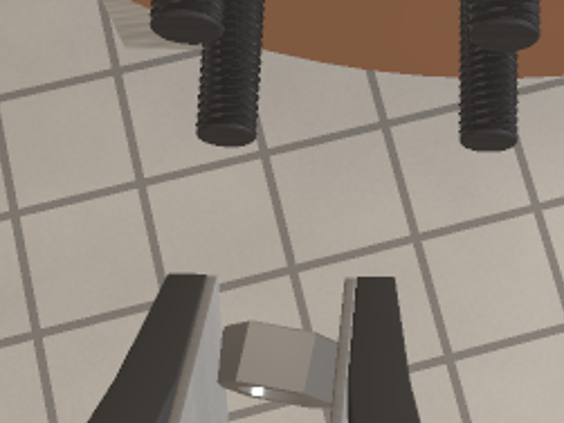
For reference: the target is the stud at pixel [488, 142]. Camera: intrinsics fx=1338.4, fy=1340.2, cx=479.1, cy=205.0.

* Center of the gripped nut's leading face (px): (288, 336)
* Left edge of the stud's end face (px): (459, 141)
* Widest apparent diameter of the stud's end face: 58 px
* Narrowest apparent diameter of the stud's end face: 21 px
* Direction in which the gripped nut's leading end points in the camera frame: [0.18, -0.94, 0.28]
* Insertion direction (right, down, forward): [0.00, -0.95, 0.31]
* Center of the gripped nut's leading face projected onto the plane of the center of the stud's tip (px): (300, 99)
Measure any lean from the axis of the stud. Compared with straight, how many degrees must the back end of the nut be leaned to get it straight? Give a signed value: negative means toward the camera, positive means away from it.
-2°
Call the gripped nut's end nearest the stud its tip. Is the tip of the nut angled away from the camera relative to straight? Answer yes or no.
no
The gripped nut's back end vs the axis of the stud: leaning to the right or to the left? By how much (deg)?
Left, 10°
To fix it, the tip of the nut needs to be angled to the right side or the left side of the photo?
It needs to be angled to the left side.
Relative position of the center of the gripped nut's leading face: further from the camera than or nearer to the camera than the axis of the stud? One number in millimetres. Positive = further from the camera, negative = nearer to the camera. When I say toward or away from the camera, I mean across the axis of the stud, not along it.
-13.0
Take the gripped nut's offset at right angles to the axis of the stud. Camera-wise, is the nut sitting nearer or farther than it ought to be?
nearer
